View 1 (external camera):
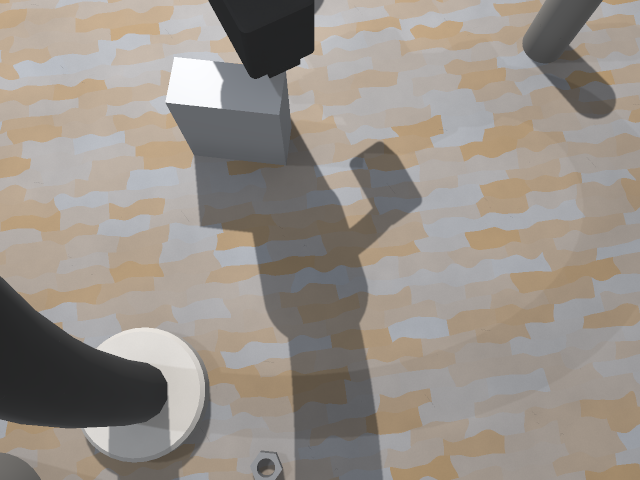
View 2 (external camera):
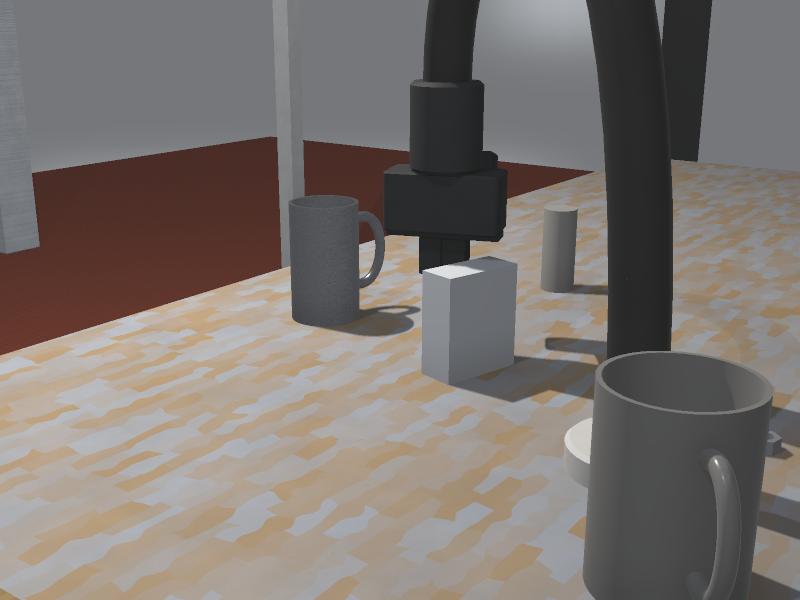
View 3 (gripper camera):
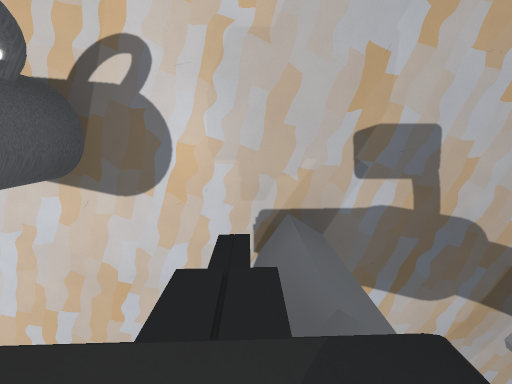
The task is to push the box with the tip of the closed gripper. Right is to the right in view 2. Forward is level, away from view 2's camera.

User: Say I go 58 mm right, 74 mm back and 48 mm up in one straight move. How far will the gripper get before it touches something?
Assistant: About 7 mm
